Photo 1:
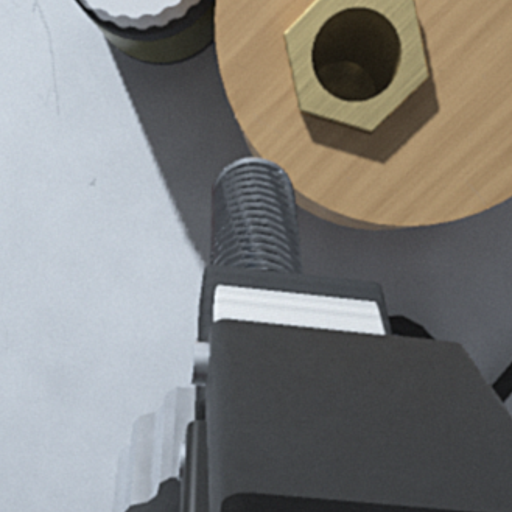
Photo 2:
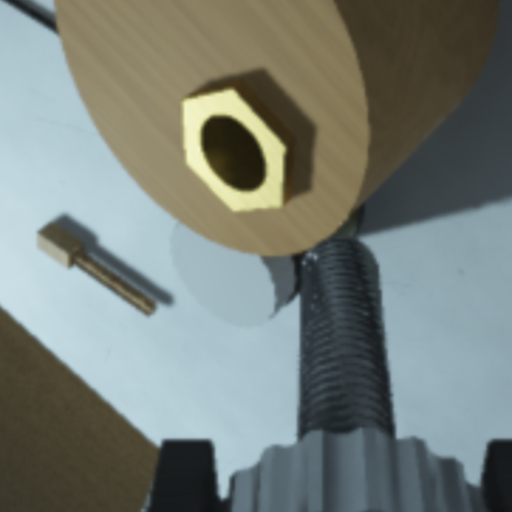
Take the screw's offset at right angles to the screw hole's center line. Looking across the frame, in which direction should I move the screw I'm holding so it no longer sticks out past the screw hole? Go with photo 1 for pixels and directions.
To the right.
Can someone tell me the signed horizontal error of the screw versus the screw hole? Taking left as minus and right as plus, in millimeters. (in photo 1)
-23.8 mm
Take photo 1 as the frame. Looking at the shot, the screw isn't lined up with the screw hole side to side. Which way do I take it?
Right
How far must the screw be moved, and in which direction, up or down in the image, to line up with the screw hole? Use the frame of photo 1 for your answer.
31.8 mm up
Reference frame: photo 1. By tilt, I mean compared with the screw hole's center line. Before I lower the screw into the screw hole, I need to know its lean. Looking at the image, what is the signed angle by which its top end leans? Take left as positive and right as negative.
-3°
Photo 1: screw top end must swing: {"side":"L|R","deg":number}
{"side":"L","deg":3}
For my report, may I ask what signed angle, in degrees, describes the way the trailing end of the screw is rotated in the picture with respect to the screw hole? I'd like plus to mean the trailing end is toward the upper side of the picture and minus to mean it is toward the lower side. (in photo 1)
-33°
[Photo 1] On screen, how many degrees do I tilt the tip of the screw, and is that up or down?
33°, down
